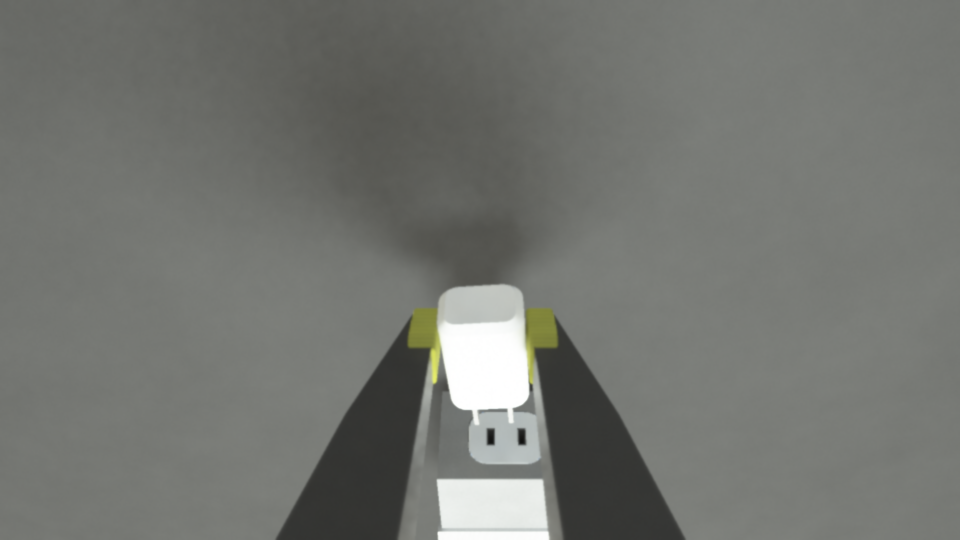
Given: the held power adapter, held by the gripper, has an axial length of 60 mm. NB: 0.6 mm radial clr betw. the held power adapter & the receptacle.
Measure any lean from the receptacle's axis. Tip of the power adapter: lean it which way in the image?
Left

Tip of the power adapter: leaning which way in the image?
Right

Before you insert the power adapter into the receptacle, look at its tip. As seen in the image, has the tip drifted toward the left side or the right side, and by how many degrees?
The right side, 5 degrees

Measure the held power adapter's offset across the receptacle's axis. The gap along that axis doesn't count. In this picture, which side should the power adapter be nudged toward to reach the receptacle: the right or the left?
It should be nudged toward the right.

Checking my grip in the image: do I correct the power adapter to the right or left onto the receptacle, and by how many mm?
Right, 4.9 mm

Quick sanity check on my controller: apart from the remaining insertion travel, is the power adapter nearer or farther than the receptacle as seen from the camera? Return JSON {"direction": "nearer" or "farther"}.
{"direction": "nearer"}
